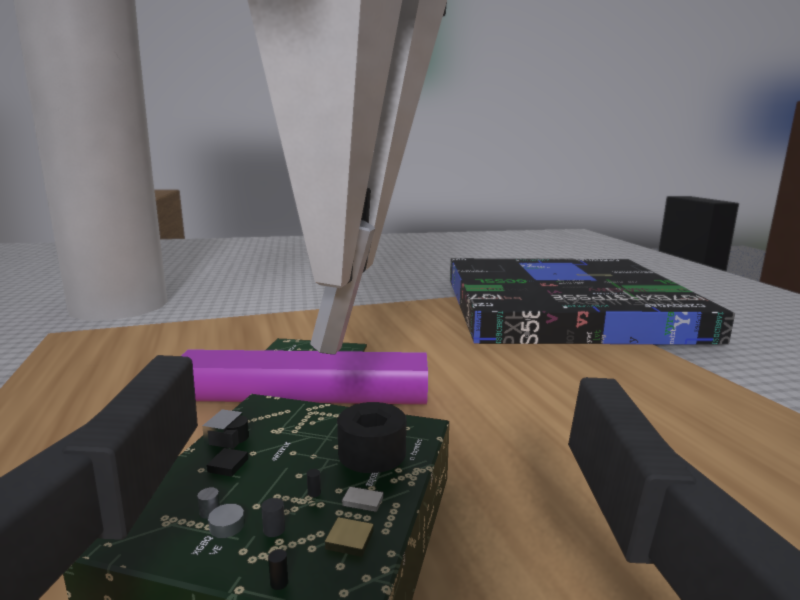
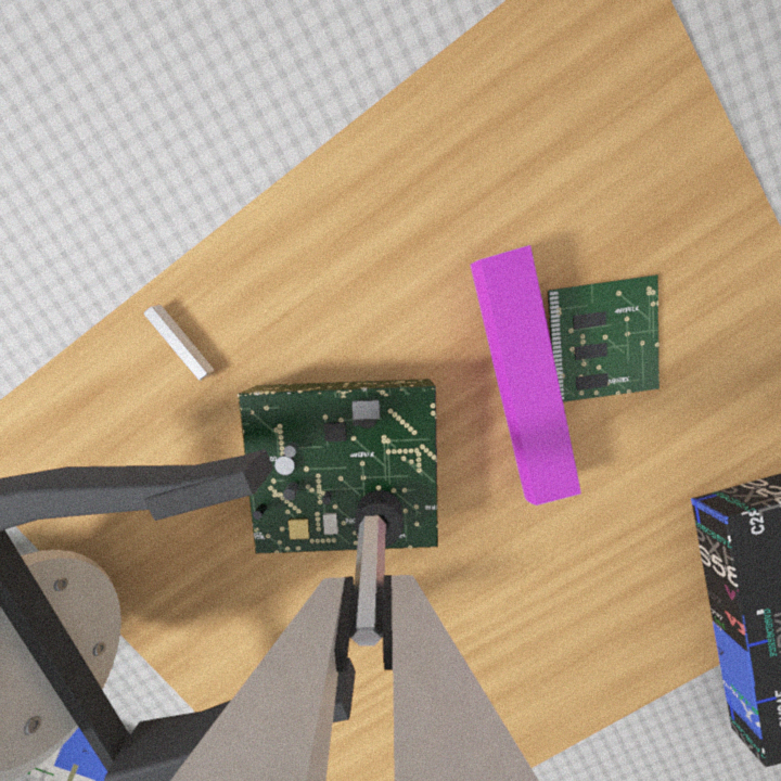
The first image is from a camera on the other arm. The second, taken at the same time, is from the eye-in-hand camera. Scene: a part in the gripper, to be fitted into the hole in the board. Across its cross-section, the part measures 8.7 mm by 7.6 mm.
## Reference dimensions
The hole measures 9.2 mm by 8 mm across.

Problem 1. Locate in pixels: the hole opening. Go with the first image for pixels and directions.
(371, 417)

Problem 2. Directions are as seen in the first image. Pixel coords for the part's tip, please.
(325, 347)

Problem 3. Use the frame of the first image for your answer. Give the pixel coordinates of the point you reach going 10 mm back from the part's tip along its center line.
(334, 316)

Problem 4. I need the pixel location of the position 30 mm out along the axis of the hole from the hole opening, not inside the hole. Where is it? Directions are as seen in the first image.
(370, 317)

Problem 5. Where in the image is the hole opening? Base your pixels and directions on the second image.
(378, 526)

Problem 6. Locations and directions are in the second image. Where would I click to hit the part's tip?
(372, 523)

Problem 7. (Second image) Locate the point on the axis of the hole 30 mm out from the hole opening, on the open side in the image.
(376, 576)

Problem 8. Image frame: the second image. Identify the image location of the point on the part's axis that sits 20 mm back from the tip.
(369, 577)

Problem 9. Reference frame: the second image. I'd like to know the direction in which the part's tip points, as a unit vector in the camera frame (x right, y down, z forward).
[0.00, -0.45, 0.89]

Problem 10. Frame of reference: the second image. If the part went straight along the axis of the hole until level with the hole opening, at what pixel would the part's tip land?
(374, 495)

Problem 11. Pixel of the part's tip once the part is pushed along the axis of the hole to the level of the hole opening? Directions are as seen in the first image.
(327, 413)

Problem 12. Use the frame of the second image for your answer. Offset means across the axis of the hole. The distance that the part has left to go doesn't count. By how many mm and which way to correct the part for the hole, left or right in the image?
2.3 mm right

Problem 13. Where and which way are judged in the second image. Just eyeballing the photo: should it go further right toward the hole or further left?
It should go further right.

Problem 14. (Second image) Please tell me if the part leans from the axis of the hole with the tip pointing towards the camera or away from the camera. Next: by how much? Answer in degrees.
17 deg towards

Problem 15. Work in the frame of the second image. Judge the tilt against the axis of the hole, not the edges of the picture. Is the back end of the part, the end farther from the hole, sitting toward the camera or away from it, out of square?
Away from it

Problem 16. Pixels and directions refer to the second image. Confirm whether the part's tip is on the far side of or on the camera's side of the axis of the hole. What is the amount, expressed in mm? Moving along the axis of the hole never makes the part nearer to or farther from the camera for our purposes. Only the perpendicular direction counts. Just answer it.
12.8 mm to the camera's side

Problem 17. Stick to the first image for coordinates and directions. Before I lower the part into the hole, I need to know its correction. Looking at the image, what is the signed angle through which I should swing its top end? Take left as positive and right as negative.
16°

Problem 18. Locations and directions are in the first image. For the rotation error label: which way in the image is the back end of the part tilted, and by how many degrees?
Right, 16°
